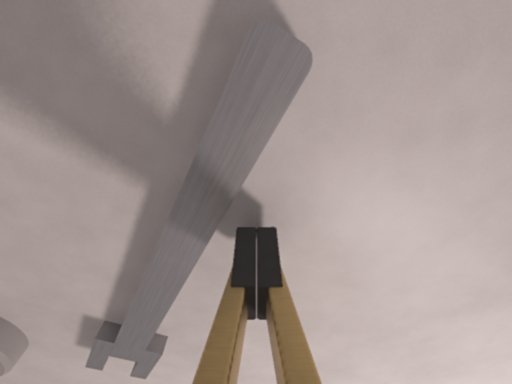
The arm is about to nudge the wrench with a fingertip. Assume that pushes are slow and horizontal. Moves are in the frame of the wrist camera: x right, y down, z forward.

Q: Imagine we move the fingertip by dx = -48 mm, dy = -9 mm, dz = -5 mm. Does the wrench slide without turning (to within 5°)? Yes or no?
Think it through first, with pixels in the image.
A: The push goes from (256, 243) to (167, 229).
In the image, it goes mostly left.
The center of mass is at (159, 285).
The push's line passes above the center of mass.
Pushing left, above the center of mass, turns it counterclockwise.
Answer: No

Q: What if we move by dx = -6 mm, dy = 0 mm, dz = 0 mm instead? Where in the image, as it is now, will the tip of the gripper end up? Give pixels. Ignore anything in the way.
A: (245, 243)
